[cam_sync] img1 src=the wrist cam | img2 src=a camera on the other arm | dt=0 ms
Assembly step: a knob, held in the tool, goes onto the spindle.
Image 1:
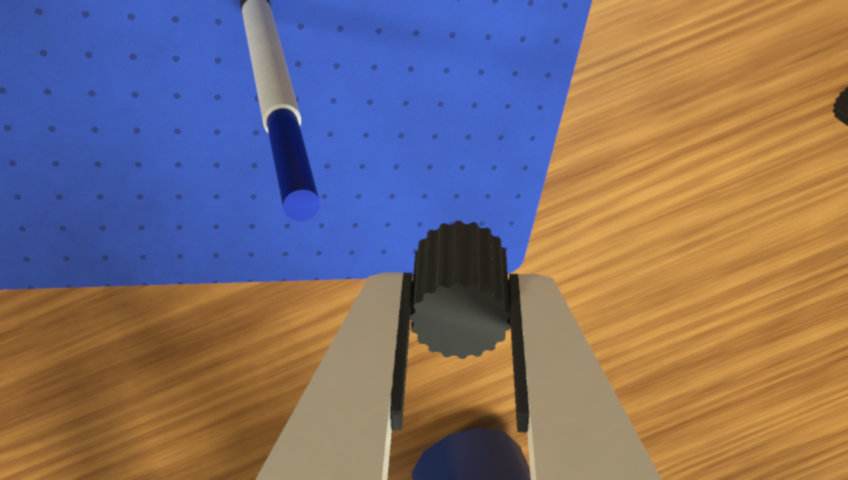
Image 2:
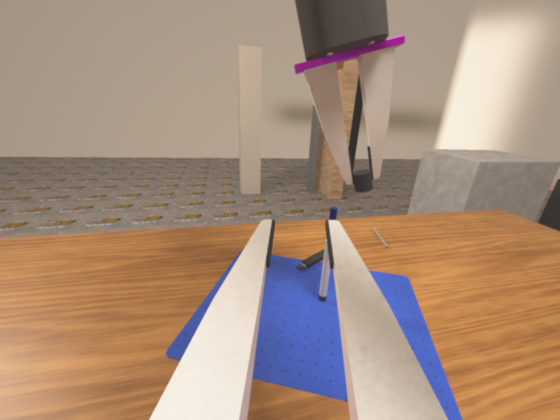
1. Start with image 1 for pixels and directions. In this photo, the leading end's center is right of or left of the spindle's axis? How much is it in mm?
27.8 mm right
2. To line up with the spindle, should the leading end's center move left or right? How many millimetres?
27.8 mm left
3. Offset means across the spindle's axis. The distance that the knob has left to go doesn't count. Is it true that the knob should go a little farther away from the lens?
No
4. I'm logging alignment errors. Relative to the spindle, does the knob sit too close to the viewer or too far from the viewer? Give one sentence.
It sits too far from the viewer.
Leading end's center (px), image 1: (460, 257)
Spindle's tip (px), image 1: (301, 205)
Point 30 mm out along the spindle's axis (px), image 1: (321, 290)
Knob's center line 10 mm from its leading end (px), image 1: (460, 289)
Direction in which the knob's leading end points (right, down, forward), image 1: [0.04, -0.60, 0.80]
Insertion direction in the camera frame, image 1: [-0.24, -0.57, 0.79]
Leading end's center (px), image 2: (363, 189)
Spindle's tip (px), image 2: (334, 208)
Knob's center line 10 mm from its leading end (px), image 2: (362, 180)
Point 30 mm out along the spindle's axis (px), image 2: (337, 182)
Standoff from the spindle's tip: 24.6 mm
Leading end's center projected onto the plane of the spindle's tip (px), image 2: (360, 210)
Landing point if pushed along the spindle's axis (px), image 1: (430, 194)
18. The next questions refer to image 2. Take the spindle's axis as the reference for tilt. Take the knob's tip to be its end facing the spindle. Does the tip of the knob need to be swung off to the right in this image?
No.
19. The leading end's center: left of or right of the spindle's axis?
Right
